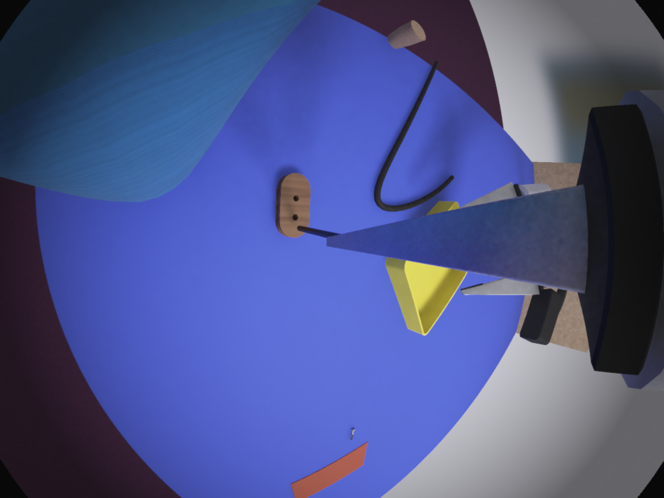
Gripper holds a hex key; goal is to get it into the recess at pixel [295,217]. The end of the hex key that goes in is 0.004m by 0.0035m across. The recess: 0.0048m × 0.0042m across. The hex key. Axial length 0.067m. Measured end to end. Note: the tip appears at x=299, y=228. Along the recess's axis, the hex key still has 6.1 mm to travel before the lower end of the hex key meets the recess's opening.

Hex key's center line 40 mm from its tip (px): x=328, y=234
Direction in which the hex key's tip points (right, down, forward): [-0.50, -0.17, 0.85]
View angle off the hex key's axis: 23°
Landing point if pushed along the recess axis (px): x=295, y=227
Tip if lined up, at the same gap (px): x=299, y=217
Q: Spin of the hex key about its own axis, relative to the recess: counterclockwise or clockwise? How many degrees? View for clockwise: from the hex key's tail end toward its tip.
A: Unclear from this view: somewhere between 40° clockwise and 6° counterclockwise. I'd look again from closer, or from another side.
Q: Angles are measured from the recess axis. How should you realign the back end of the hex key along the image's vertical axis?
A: Tilt it up
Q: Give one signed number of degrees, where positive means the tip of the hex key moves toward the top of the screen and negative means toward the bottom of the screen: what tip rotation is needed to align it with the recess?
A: -2
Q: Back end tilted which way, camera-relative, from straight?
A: Toward the camera.
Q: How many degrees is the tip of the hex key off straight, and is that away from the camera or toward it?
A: 6°, away from the camera
